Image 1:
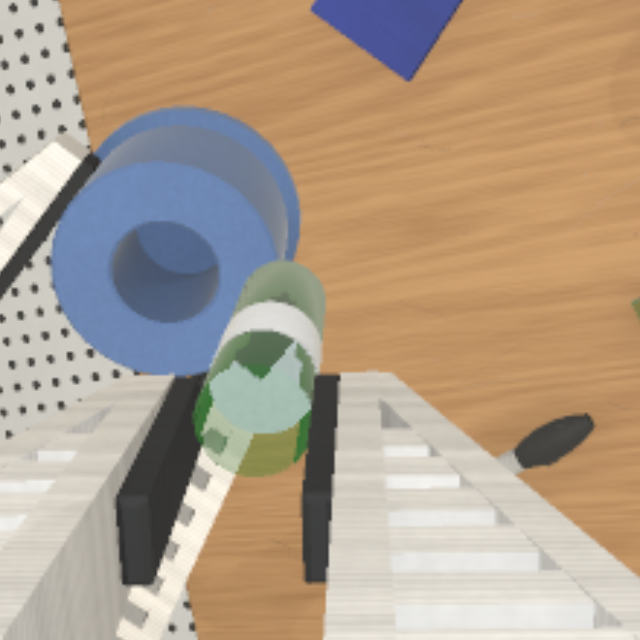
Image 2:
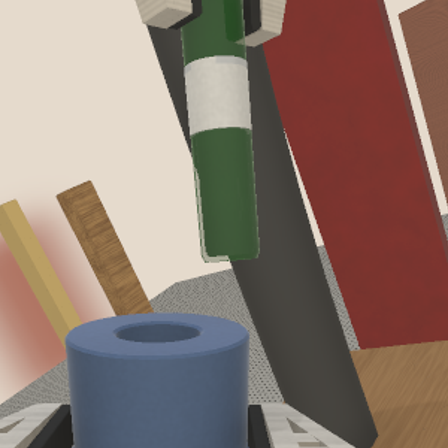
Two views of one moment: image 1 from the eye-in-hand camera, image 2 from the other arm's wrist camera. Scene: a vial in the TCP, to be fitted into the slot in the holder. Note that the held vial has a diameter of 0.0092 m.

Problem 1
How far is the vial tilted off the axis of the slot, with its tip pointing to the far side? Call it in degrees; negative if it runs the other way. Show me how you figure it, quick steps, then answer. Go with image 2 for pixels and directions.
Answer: If it were straight, the vial would be seen about 83° from end-on
It's seen about 89° from end-on
Its rear end leans 89 - 83 = 6° to the far side, so its tip points to the near side
So: -6

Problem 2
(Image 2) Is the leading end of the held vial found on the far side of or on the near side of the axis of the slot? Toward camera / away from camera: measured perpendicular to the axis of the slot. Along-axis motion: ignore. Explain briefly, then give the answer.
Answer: Image 2: tip at (230, 260), slot at (158, 331)
Image 1: tip at (284, 299), slot at (164, 275)
Let g be the gap along the axis, d the offset away from image 2's camera, and s the offset to the right in image 2
s ≈ 11.1 mm
In image 2 it looks 10.8 mm out along the axis: 0.97 g + 0.24 d - 0.02 s = 10.8
In image 1 it looks -2.6 mm out along the axis: 0.39 g - 0.9 d + 0.19 s = -2.6
Solving: g = 9.1 mm, d = 9.2 mm
So: far side

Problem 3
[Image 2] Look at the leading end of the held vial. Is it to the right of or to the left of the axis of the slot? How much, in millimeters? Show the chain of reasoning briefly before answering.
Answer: Tip at (230, 260), slot at (158, 331)
Gap along the axis ≈ 9.1 mm
Pushed straight in, it lands at (230, 317)
Its miss has a component of 72.0 px right
Scale that way ≈ 6.48 px/mm
Offset = 72.0 / 6.48 = 11.1 mm
So: right, 11.1 mm

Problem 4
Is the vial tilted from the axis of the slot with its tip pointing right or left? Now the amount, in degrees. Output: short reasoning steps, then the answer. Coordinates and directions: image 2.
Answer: Tip at (230, 260)
30 mm back along its center line: (214, 51)
If it were straight, that would be at (232, 44)
The difference has a component of 17.4 px left
At about 6.97 px/mm, that's 17.4 / 6.97 = 2.5 mm
Its rear end leans asin(2.5 / 30) = 5° that way, so its tip points right
So: right, 5°
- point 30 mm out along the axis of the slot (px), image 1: (113, 391)
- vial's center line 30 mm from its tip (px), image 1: (261, 390)
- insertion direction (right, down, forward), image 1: [0.02, -0.40, 0.92]
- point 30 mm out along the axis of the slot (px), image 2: (151, 106)
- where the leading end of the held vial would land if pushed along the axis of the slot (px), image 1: (288, 270)
